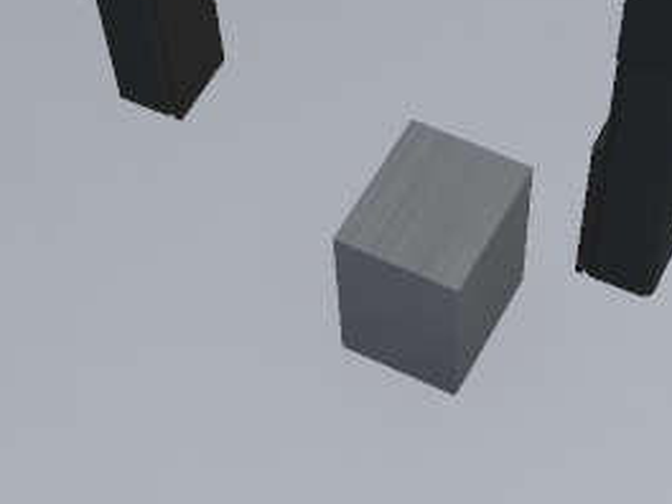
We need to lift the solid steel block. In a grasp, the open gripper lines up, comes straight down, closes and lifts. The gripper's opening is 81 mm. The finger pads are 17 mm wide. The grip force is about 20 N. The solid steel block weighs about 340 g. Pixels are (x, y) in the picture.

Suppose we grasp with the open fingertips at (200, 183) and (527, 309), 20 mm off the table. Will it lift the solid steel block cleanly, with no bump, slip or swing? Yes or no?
Yes
